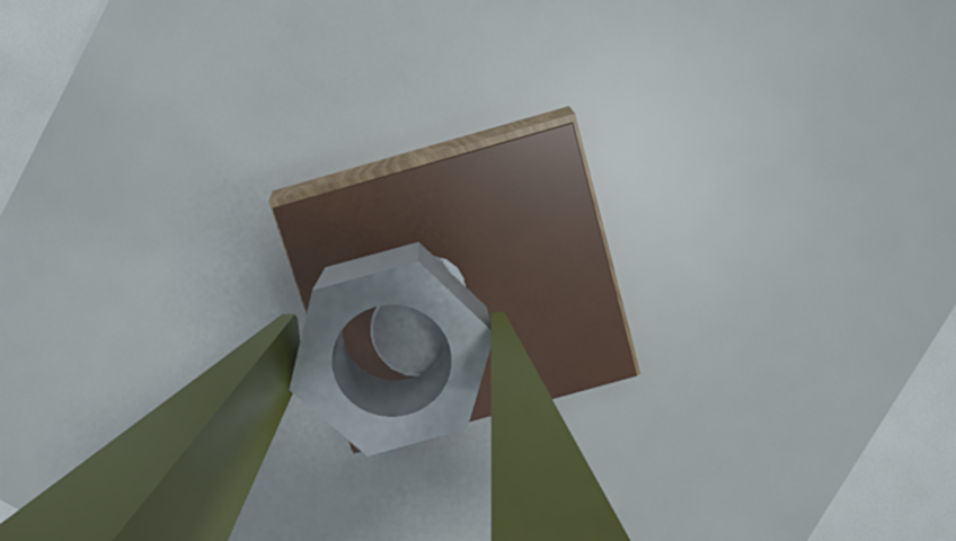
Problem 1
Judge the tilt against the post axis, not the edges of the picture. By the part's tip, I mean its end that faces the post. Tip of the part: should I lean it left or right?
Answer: Right.
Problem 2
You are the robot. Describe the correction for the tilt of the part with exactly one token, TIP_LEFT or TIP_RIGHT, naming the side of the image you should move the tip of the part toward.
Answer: TIP_RIGHT
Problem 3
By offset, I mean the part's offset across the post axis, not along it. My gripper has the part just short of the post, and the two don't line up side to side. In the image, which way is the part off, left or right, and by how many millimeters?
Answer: Left, 5.0 mm
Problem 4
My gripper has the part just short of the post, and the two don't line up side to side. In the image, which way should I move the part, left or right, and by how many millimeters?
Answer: Right, 5.0 mm
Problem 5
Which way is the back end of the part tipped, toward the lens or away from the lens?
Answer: Away from the lens
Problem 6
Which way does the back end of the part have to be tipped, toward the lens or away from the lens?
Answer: Toward the lens
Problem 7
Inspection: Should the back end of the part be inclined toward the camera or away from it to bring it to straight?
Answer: The back end should be inclined 2° toward the camera.
